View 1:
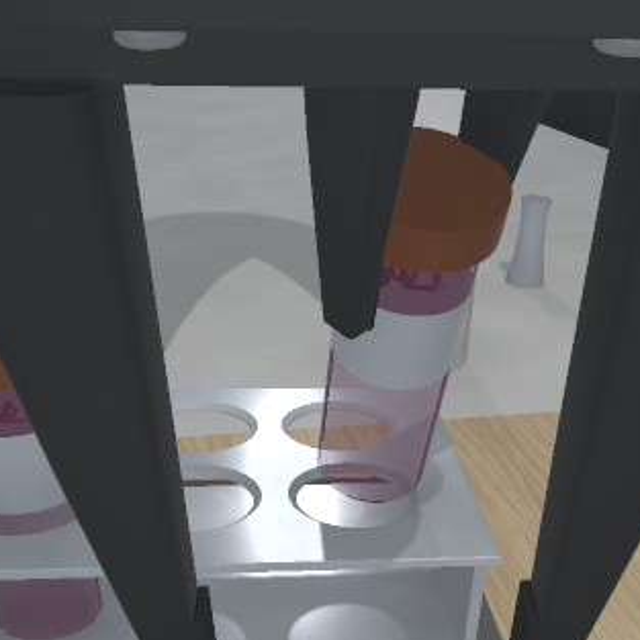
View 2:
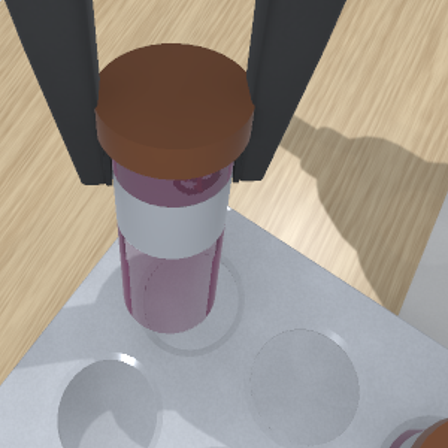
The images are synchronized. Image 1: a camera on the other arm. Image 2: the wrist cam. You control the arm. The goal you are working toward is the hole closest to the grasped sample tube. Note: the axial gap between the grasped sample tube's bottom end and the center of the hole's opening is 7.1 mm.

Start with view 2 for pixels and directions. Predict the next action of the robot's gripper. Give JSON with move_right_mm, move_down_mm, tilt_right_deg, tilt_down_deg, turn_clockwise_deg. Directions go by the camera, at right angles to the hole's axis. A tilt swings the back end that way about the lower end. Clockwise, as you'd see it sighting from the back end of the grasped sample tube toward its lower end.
{"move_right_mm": 5.0, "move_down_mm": 0.6, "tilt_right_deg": -10, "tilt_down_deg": 18, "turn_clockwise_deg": 0}
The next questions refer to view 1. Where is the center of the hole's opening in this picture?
x=353, y=493
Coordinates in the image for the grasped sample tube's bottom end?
x=370, y=463
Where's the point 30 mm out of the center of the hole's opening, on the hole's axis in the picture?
x=358, y=382
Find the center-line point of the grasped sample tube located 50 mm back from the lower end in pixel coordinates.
x=401, y=302
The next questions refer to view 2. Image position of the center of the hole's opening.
x=189, y=297
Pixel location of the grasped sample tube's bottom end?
x=169, y=291
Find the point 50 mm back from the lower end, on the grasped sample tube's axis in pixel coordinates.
x=172, y=181
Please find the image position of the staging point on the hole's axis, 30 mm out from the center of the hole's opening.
x=172, y=274
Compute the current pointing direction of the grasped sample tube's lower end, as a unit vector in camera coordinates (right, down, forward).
[-0.02, 0.71, 0.70]
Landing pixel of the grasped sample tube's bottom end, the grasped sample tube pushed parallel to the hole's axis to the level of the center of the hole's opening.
x=173, y=296
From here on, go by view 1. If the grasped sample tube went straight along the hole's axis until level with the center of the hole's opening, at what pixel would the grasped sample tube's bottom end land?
x=369, y=488
